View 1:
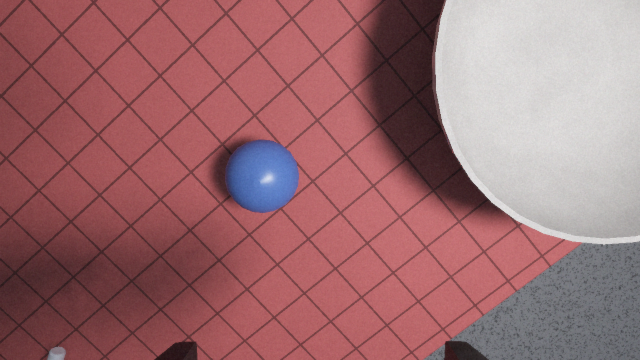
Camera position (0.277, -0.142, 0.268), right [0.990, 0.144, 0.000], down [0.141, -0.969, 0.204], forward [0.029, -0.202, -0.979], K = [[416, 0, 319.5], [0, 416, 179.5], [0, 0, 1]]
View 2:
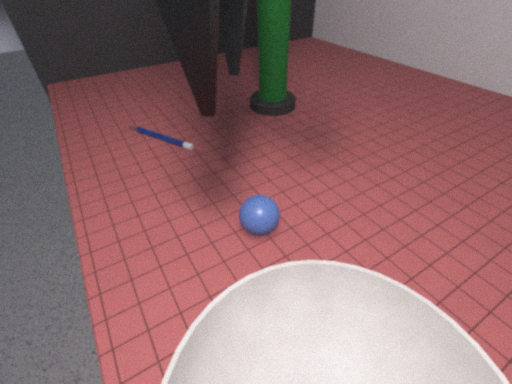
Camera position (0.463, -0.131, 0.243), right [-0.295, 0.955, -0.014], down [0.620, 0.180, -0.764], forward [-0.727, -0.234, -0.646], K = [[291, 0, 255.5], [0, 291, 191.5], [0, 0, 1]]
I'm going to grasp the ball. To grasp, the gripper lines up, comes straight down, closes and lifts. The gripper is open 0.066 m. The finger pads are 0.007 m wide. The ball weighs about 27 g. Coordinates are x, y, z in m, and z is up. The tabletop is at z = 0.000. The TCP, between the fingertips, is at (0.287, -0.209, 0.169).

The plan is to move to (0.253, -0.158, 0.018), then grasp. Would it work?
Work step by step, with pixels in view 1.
Open fingertips: (220, 113) and (331, 112)
Their height above the table: 0.018 m
Way in: clear.
Between the pads: nothing. They close 0.011 m to the side of it.
Answer: No.

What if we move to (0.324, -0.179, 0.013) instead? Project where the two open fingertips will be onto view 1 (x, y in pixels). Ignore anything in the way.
(332, 163) and (438, 163)

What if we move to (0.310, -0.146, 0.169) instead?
(314, 127) and (592, 126)

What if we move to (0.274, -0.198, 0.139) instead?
(184, 261) and (384, 261)

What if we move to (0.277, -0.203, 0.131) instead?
(199, 266) and (386, 265)

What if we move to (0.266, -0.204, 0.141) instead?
(158, 278) and (359, 278)

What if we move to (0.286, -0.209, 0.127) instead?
(226, 281) and (407, 281)
